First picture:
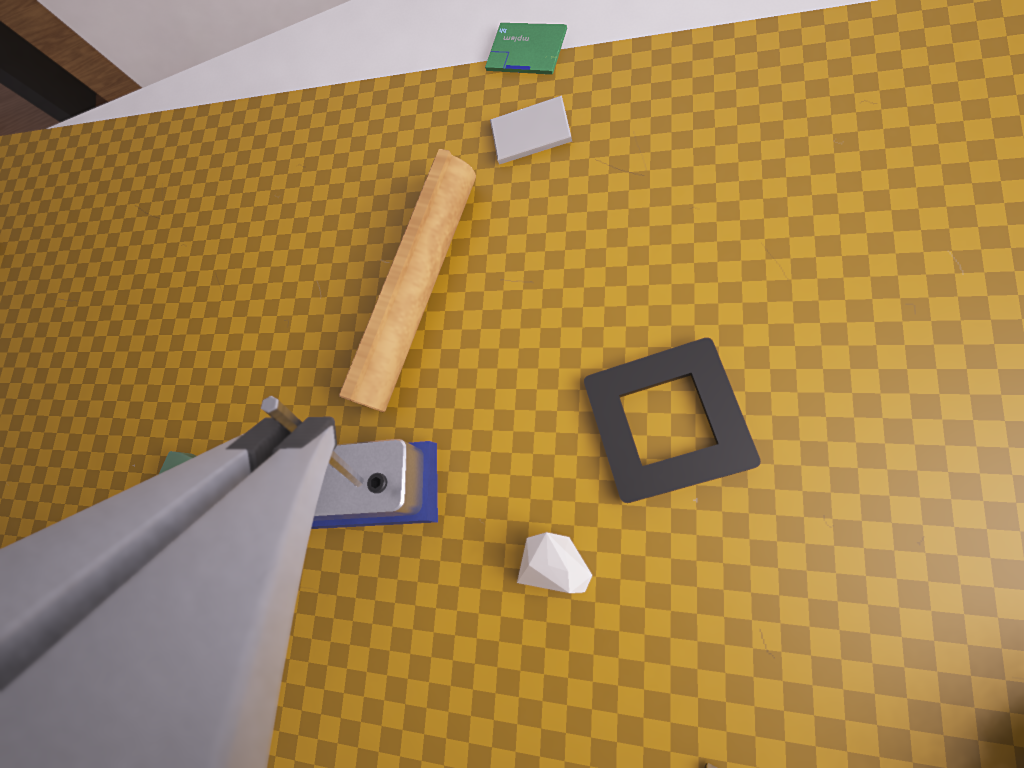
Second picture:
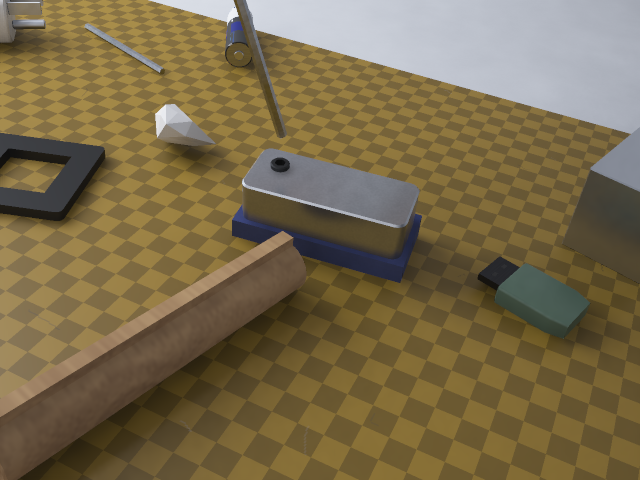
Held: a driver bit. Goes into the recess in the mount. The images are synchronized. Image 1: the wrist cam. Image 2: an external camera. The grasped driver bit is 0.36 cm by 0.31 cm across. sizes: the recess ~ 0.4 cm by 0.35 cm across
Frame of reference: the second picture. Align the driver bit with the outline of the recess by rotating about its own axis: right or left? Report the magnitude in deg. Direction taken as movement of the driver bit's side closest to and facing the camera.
0°
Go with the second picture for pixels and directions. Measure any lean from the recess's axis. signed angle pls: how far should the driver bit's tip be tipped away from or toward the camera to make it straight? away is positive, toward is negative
+2°
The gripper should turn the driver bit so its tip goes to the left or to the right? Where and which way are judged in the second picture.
So the tip goes to the left.
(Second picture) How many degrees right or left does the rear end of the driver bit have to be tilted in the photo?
16° right.
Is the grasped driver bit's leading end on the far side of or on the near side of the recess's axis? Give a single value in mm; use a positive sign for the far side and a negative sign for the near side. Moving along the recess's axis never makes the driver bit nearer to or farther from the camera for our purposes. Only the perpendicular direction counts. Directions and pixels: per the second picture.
1
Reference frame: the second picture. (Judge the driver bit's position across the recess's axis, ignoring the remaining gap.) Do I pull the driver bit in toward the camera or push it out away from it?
Pull it in toward the camera, 1 mm.
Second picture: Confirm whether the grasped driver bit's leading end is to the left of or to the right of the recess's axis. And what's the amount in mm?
Right, 1 mm
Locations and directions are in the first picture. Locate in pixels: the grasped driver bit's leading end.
(358, 481)
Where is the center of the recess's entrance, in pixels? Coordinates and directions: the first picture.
(375, 482)
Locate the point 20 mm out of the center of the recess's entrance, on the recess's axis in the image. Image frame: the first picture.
(343, 473)
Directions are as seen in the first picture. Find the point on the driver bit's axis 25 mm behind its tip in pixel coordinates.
(335, 461)
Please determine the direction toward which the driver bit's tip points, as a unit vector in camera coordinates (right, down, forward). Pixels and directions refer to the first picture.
[-0.02, 0.39, 0.92]
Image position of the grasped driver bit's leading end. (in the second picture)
(282, 135)
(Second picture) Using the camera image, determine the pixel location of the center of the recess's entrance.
(280, 162)
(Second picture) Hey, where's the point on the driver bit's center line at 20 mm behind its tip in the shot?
(266, 86)
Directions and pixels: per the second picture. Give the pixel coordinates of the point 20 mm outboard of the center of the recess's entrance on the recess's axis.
(281, 115)
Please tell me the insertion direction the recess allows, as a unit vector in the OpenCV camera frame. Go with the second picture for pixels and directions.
[-0.06, 0.73, 0.69]
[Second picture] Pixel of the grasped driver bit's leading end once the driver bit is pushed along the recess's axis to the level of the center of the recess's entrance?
(281, 160)
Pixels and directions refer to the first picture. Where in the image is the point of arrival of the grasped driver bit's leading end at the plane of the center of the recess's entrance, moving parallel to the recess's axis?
(375, 486)
